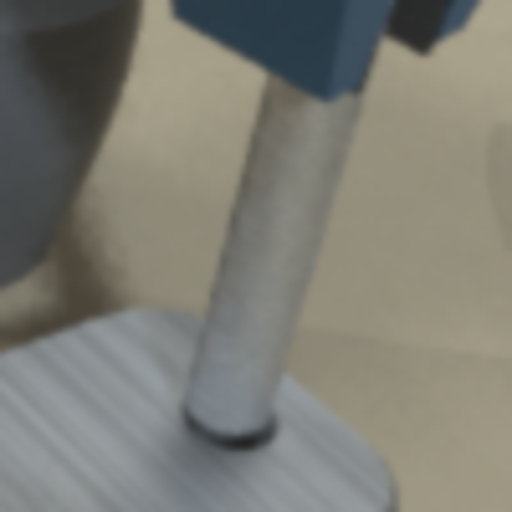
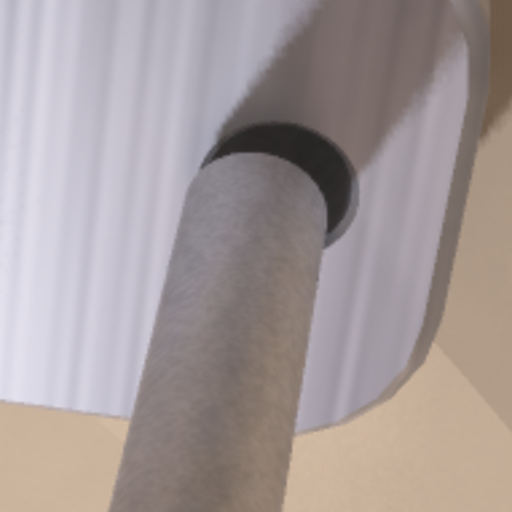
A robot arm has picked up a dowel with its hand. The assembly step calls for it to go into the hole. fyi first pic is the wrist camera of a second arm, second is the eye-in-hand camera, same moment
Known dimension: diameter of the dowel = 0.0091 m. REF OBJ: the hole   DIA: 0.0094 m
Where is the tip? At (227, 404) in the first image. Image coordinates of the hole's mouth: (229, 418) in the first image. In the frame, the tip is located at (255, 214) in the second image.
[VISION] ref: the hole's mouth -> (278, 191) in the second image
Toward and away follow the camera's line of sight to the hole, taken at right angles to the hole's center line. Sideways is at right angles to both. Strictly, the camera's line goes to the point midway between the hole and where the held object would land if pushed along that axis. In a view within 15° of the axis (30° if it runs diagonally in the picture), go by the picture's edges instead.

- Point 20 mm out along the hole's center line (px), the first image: (272, 276)
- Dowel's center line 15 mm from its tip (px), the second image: (227, 352)
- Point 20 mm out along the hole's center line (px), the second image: (255, 375)
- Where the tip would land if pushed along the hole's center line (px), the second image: (258, 191)
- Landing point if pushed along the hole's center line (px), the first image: (222, 422)

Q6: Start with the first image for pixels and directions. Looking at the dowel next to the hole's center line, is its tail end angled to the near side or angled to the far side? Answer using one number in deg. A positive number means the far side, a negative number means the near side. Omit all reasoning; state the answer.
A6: -2

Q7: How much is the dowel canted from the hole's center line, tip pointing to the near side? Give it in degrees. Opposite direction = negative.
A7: -2

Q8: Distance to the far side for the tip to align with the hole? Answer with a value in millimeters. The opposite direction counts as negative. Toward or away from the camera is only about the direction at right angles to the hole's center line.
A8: +1

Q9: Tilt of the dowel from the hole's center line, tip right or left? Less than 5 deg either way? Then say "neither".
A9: neither

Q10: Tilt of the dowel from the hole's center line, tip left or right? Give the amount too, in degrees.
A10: 1 deg right

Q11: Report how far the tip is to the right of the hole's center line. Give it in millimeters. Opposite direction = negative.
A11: -1

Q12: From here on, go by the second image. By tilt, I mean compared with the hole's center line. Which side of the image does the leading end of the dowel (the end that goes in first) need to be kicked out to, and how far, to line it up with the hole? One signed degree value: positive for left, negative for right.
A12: 2°

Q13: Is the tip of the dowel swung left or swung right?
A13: It's swung right.

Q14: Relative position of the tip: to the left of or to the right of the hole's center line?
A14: Left

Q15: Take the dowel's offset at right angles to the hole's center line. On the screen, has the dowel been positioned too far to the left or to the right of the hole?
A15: It has been positioned too far to the left.
